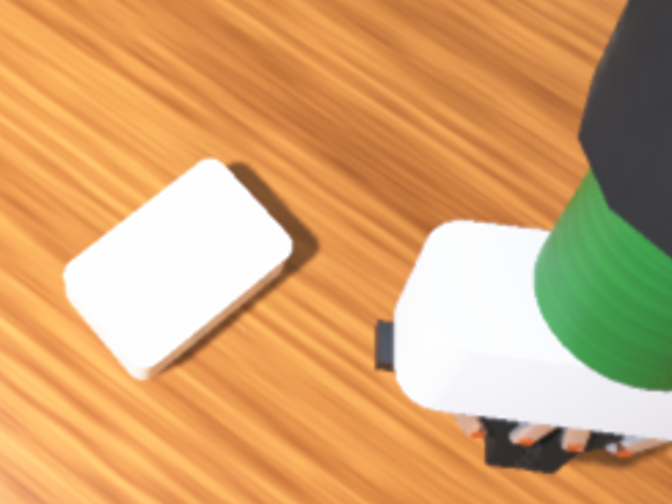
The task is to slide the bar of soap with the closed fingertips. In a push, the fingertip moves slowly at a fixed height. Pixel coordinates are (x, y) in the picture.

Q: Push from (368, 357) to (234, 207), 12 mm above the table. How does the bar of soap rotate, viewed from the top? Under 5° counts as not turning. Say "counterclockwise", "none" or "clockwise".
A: counterclockwise
